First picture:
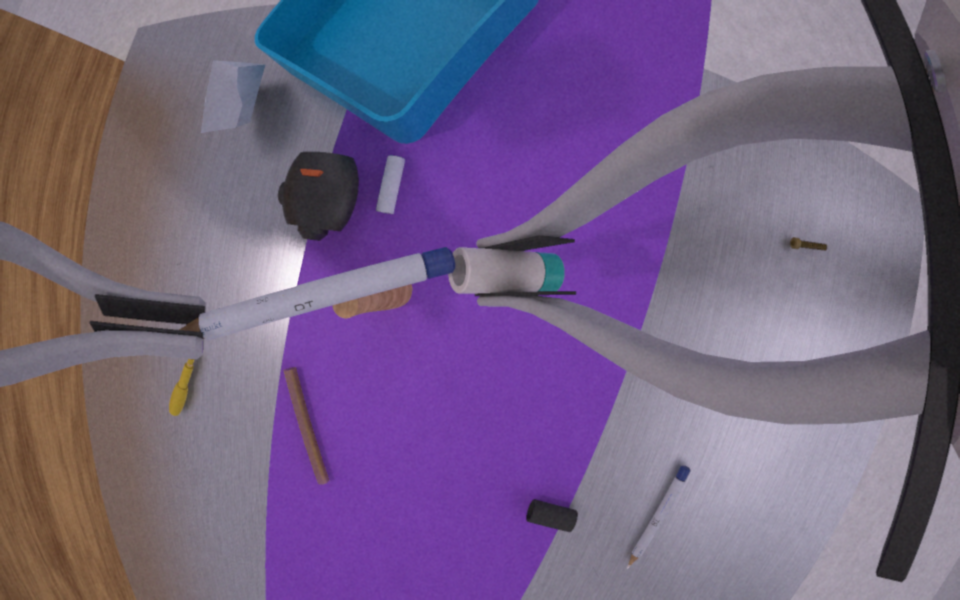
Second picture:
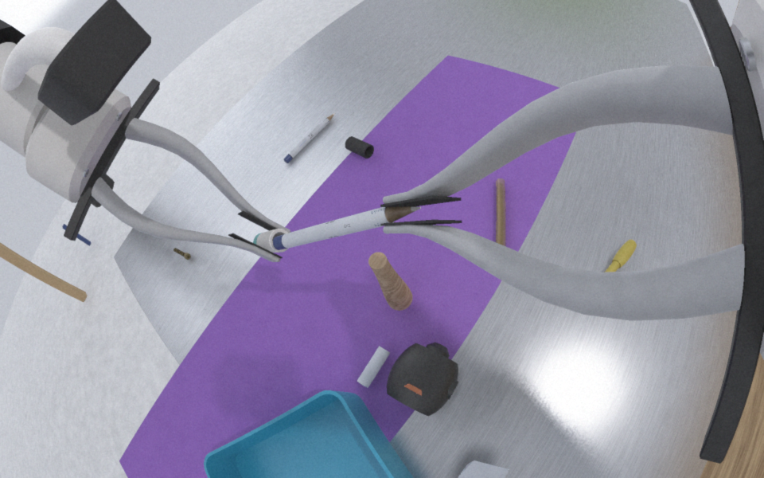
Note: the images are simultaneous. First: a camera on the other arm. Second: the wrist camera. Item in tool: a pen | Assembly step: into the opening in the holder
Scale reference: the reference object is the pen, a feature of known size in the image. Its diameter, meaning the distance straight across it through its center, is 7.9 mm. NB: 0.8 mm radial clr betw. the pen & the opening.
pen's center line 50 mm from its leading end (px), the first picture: (282, 304)
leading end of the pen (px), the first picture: (452, 259)
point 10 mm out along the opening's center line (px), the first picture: (426, 269)
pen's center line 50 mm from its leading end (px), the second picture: (344, 226)
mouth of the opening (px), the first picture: (457, 270)
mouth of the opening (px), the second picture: (280, 240)
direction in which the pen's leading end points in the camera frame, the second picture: [-0.83, 0.17, 0.54]
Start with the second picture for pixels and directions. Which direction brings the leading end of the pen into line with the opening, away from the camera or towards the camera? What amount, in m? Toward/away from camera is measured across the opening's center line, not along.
away, 0.003 m
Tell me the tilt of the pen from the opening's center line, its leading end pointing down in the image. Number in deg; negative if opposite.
4.7
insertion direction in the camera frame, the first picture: [0.86, -0.01, 0.51]
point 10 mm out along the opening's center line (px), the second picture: (286, 239)
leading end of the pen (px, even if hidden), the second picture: (277, 243)
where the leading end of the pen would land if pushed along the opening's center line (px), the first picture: (461, 259)
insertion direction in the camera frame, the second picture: [-0.61, 0.05, 0.79]
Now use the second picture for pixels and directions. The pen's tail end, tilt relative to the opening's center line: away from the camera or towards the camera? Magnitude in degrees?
away, 19.6°
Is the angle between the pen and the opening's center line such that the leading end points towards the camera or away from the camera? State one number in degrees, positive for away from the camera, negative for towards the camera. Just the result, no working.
-19.6
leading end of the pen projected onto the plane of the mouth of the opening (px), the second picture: (275, 243)
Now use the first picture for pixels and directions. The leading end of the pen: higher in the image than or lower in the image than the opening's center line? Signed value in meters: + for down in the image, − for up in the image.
-0.003
